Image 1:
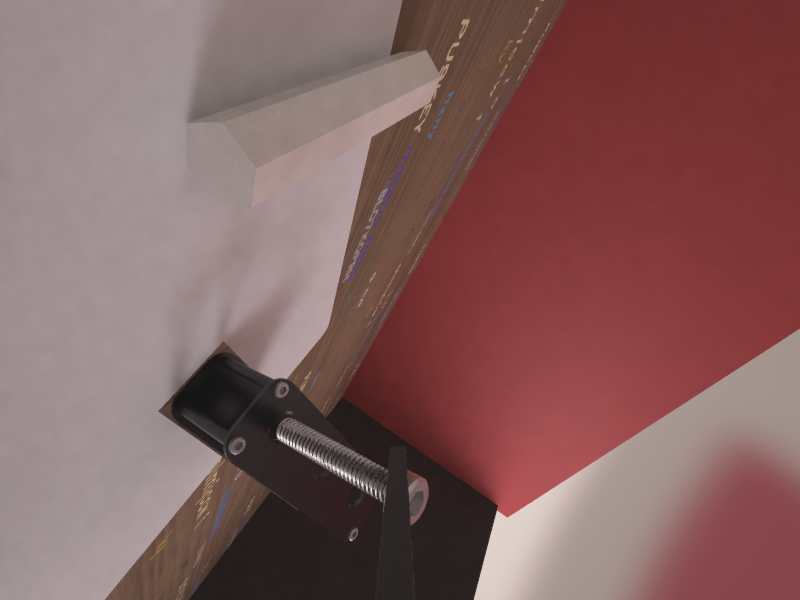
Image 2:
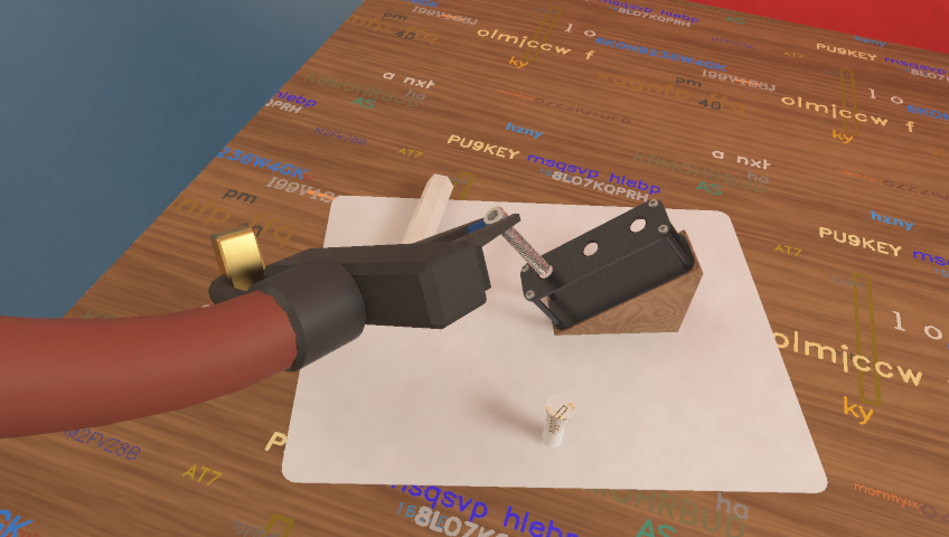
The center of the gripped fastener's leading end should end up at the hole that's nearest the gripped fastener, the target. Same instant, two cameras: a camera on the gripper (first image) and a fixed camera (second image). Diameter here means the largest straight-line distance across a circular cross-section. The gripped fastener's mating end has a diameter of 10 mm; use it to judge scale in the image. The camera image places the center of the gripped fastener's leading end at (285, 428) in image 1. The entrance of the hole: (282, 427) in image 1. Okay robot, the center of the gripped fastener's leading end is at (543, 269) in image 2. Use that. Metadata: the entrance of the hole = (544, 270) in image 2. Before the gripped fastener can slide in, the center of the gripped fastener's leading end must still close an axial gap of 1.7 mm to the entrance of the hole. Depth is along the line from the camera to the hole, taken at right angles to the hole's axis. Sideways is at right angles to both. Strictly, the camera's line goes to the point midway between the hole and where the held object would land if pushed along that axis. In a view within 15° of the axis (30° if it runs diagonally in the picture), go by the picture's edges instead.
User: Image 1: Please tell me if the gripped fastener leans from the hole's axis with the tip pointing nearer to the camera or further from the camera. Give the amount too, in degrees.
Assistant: 0°

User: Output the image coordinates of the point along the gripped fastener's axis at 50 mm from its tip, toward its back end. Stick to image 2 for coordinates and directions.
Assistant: (505, 229)

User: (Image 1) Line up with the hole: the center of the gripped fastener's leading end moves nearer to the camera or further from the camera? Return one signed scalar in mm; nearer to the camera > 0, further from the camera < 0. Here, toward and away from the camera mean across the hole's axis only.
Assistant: 0

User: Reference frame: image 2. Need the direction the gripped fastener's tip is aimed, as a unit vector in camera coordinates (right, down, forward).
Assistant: [0.56, 0.53, 0.64]

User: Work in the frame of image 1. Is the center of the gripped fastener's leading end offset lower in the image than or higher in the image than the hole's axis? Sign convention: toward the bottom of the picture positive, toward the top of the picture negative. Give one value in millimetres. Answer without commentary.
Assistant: 0

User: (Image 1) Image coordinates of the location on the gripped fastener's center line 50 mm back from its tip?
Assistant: (377, 481)

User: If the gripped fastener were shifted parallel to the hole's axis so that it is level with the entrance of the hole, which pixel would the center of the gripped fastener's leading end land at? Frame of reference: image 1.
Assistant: (282, 427)

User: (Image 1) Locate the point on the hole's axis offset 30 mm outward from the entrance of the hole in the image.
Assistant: (333, 456)

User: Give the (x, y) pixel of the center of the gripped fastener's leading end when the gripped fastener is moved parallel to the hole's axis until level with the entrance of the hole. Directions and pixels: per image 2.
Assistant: (544, 270)
